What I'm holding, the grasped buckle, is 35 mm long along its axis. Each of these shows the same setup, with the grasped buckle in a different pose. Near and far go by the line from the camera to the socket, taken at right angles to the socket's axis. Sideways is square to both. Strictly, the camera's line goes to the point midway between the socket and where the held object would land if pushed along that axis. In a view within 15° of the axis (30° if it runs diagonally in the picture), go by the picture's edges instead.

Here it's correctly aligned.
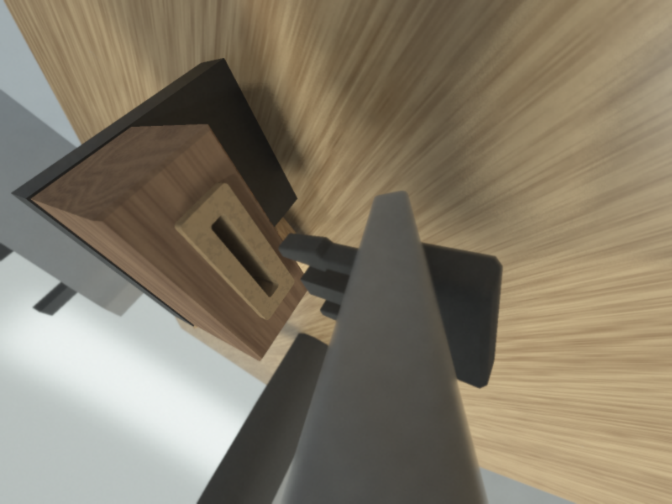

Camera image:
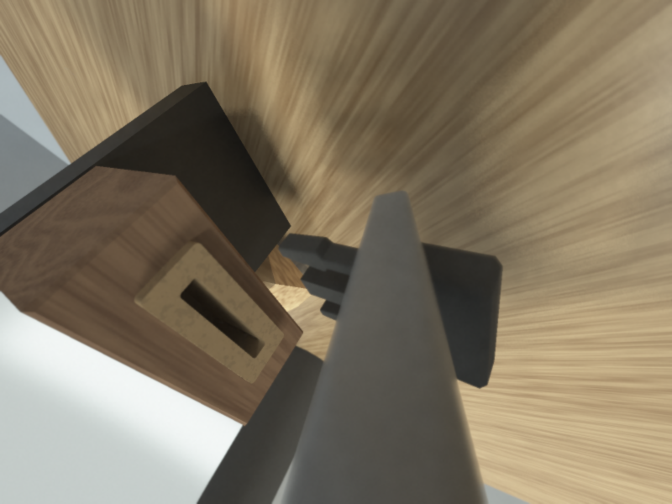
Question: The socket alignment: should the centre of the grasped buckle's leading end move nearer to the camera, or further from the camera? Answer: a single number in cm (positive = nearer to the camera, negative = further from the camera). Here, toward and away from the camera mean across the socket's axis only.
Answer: 0.41

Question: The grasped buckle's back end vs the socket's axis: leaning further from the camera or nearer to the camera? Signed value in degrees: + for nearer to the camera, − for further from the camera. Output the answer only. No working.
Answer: 0

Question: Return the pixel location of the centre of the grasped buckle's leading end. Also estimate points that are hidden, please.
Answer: (308, 278)

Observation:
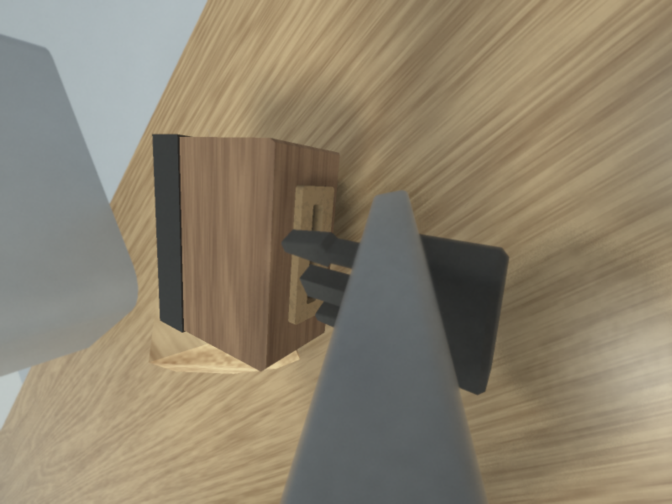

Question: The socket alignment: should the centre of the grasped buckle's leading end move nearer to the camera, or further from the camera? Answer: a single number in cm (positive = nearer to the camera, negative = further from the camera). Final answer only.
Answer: -1.65

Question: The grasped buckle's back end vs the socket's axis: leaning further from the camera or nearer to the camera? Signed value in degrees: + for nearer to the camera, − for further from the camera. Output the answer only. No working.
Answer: 0

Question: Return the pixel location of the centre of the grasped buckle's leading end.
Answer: (307, 279)

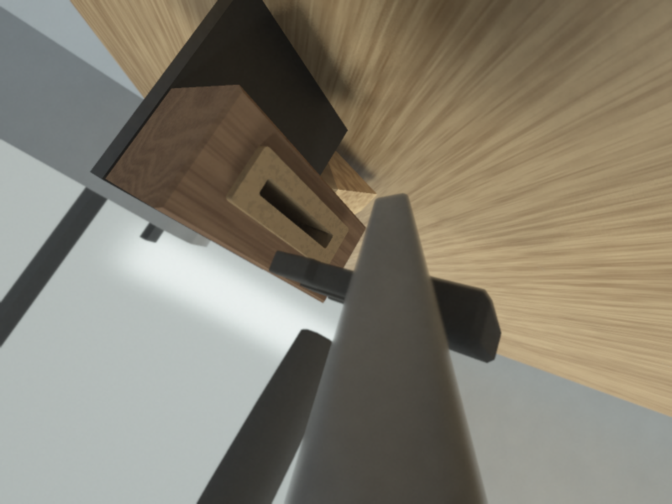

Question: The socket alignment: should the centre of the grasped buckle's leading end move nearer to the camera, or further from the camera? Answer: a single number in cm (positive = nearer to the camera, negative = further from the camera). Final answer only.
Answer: -0.34

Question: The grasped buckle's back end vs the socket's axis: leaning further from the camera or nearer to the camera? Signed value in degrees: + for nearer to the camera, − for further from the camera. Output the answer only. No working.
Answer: -6

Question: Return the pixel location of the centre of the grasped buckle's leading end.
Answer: (308, 278)

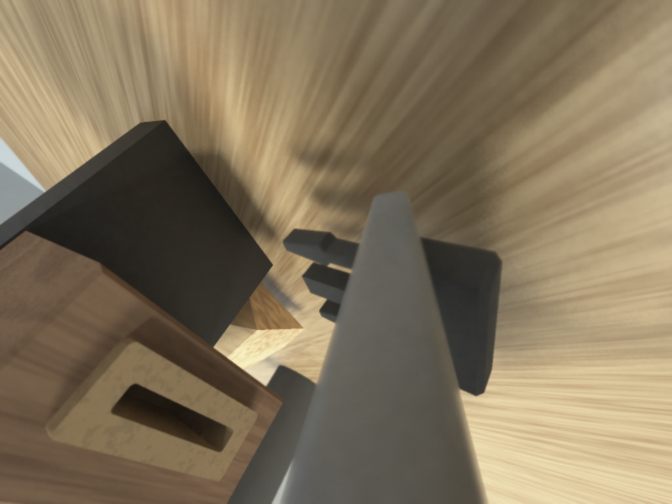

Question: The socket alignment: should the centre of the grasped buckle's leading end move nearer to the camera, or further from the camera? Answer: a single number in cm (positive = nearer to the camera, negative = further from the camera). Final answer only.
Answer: 0.57

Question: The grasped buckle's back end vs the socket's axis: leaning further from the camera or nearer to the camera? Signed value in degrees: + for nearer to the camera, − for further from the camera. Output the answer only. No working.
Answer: 1

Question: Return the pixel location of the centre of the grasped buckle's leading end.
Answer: (310, 277)

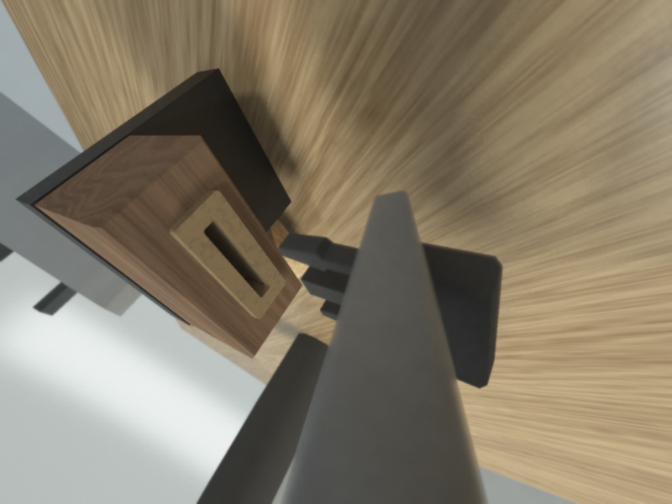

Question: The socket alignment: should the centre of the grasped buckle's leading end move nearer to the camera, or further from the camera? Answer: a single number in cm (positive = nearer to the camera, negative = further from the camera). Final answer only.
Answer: -0.22

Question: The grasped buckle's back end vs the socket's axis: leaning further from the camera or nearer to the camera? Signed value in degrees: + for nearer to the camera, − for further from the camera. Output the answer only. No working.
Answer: 0

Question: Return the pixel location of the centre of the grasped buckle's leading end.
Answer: (308, 278)

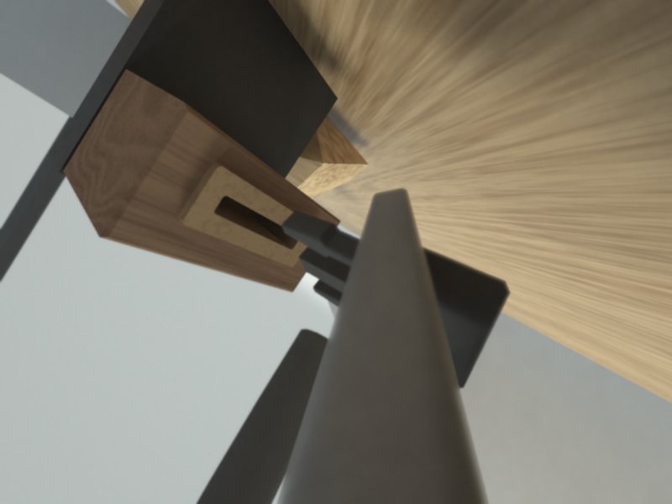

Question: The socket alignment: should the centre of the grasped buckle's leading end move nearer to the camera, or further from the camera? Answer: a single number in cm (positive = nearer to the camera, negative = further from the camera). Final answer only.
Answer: -0.23

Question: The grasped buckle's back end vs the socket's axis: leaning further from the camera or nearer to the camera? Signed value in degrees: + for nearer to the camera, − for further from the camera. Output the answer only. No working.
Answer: -4

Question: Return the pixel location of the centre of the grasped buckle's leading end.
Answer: (307, 256)
